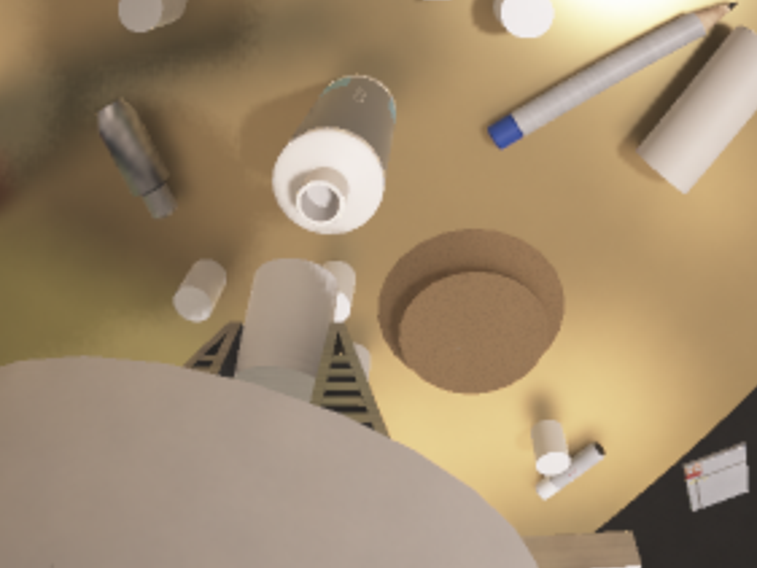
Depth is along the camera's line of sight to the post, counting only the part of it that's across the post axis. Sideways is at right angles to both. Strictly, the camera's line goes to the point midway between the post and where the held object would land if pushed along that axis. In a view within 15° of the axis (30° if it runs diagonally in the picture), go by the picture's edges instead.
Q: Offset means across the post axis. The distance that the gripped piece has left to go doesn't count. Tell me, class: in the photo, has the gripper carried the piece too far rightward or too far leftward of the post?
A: It has carried it too far rightward.
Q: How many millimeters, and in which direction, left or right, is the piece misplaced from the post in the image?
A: 1 mm, right
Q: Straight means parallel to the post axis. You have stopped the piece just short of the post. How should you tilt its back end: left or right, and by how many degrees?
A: Left, 8°
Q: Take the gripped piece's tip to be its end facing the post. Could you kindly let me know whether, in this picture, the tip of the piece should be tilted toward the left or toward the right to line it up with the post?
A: The tip should be tilted toward the right.
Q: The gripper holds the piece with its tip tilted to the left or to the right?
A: The tip is tilted to the left.
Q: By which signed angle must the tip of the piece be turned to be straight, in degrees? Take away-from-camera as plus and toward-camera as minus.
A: +22°
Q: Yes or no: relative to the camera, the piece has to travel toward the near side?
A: Yes
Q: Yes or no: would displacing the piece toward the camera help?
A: Yes
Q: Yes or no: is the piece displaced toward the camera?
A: No
